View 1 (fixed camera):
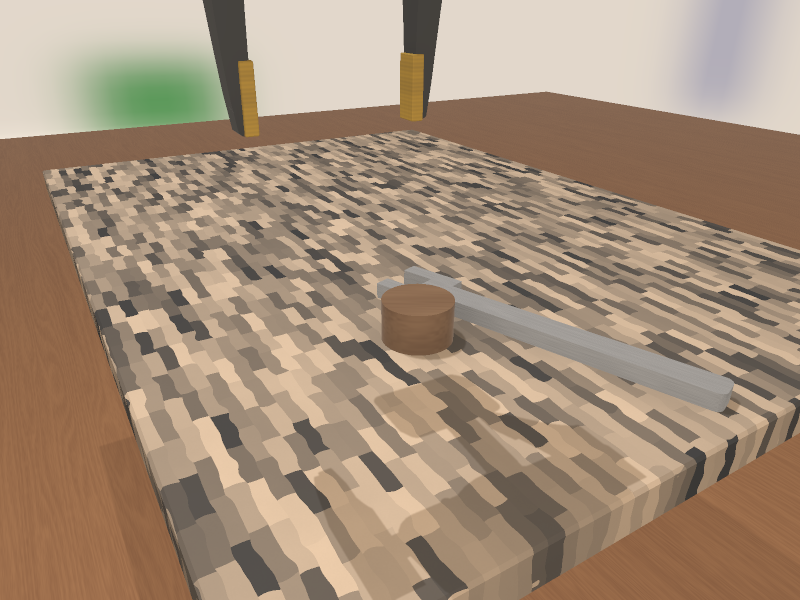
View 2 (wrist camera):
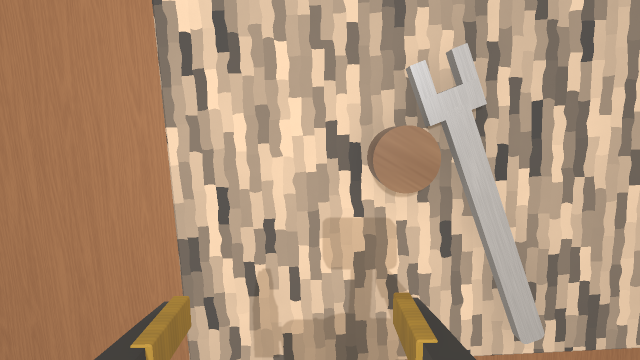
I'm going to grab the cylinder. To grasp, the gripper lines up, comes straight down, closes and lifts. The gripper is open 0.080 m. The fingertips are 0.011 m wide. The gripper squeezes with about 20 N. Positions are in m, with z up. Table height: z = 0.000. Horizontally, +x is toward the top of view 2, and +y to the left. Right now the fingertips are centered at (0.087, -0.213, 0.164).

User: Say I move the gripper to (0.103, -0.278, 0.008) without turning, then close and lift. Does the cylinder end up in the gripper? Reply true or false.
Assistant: false
